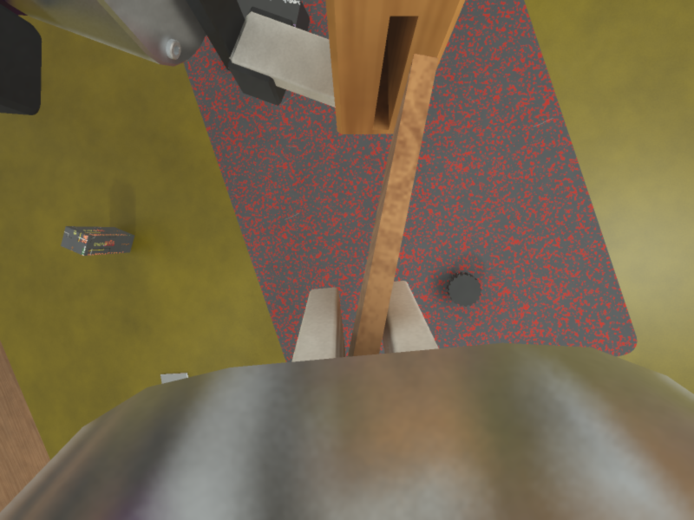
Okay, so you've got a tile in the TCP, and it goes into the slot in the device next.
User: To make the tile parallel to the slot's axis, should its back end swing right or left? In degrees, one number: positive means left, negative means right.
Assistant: -12
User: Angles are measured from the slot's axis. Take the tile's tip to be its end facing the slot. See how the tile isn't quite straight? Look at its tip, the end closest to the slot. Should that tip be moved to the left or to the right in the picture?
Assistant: Left
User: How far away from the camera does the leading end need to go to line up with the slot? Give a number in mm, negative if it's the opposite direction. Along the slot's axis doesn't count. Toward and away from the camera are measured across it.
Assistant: -2
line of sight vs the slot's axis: 63 degrees
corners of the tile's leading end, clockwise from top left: (414,52), (438,57), (404,148), (390,145)
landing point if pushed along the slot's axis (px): (407,91)
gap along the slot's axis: 5 mm
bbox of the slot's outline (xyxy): [372, 15, 418, 130]
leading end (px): (407,113)
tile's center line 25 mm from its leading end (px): (387,212)
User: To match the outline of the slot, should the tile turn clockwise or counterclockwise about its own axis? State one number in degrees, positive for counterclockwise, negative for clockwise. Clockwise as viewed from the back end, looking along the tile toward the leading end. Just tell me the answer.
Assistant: -1
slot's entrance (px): (389,89)
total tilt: 12 degrees
